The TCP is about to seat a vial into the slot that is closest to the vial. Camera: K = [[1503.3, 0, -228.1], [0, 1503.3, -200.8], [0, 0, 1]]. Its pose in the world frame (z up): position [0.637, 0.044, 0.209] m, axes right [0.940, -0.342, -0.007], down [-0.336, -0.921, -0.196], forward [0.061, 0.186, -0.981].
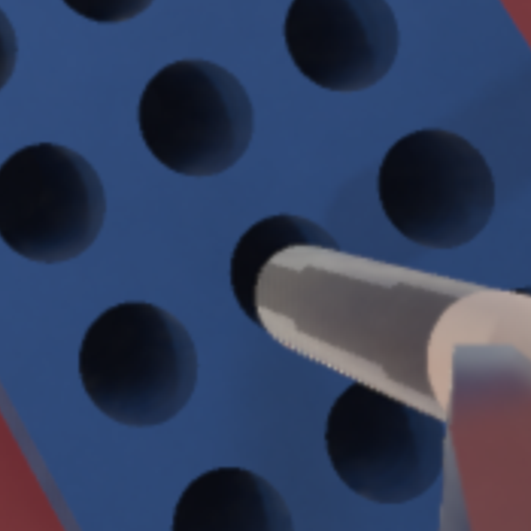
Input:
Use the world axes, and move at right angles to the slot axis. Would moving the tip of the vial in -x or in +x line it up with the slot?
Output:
+x

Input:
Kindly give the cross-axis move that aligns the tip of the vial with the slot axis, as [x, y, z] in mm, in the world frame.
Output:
[1.9, 0.4, 0.0]

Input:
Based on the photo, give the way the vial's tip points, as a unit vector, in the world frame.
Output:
[0.02, -0.03, -1.00]

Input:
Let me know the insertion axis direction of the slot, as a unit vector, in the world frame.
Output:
[0.00, 0.00, -1.00]

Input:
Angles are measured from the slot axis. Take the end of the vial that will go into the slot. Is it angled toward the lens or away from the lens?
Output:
Away from the lens

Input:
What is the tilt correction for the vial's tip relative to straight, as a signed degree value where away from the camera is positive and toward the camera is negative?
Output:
-2°

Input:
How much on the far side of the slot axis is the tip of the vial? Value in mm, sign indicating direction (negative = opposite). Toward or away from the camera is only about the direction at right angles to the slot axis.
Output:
-1.3

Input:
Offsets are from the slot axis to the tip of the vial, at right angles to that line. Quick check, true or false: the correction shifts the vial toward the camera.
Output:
False
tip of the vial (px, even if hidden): (305, 298)
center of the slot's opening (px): (288, 275)
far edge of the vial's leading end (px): (350, 314)
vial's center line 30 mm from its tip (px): (430, 342)
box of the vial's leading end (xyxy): [258, 250, 351, 346]
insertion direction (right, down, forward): [0.01, 0.20, 0.98]
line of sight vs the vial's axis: 18°
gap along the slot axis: 9.6 mm
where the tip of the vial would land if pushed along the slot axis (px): (272, 285)
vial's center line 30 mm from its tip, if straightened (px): (443, 350)
